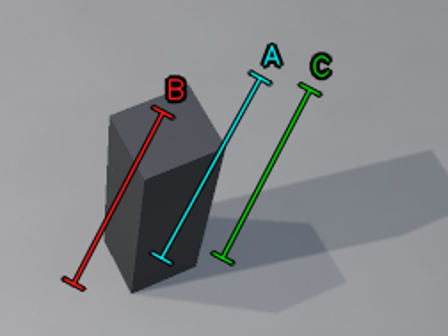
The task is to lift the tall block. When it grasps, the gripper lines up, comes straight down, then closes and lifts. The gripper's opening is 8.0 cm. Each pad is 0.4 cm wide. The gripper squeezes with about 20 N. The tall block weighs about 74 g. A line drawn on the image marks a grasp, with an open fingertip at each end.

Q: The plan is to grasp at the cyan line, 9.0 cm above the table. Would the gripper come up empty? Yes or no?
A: Yes
